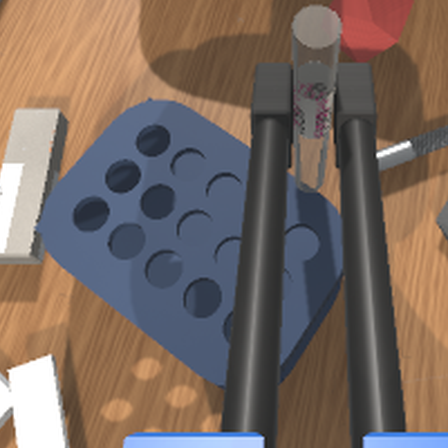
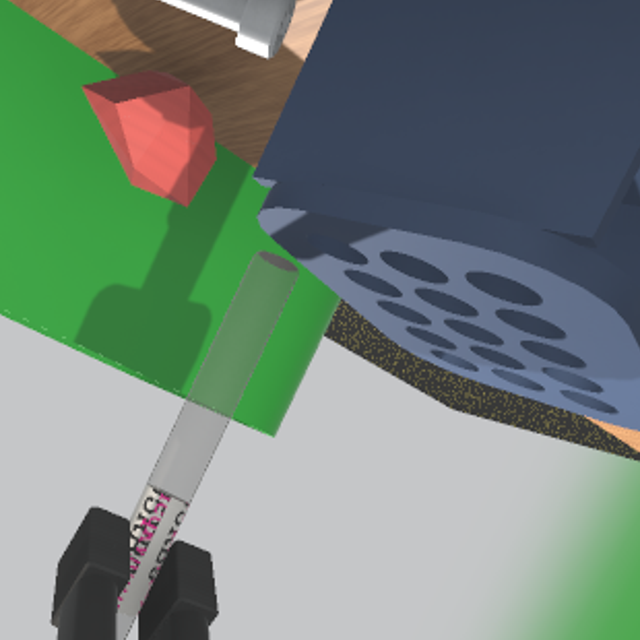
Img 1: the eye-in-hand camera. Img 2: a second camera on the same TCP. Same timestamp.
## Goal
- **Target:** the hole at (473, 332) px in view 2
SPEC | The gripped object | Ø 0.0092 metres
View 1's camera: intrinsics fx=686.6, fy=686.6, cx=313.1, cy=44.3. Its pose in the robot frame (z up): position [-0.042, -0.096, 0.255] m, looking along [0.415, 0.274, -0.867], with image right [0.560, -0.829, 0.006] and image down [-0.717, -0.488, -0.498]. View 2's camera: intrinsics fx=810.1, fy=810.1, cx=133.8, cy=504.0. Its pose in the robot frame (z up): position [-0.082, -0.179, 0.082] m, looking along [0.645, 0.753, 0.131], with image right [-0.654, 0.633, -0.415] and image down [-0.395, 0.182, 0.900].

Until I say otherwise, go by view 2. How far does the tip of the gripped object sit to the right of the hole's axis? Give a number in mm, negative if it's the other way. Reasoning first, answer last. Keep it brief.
Leading end at (278, 261), hole at (473, 332)
Gap along the axis ≈ 2.0 mm
Pushed straight in, it lands at (282, 251)
Its miss has a component of 207.4 px to the left
Scale that way ≈ 5.53 px/mm
Offset = 207.4 / 5.53 = 37.5 mm
So: -37.5
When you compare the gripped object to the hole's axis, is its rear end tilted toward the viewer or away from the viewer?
Toward
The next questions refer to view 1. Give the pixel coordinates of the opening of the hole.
(195, 227)
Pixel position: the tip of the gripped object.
(309, 179)
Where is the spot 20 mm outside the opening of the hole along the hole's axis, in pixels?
(184, 208)
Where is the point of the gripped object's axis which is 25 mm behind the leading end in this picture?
(310, 152)
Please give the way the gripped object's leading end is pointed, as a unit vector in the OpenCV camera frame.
[-0.02, 0.47, 0.88]
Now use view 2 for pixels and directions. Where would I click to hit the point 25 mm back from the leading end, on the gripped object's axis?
(220, 384)
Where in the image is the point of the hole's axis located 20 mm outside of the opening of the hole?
(422, 433)
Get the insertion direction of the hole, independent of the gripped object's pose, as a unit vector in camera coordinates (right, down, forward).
[0.42, -0.90, -0.13]
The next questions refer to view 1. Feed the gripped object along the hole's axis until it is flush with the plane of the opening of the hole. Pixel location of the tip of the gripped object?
(309, 181)
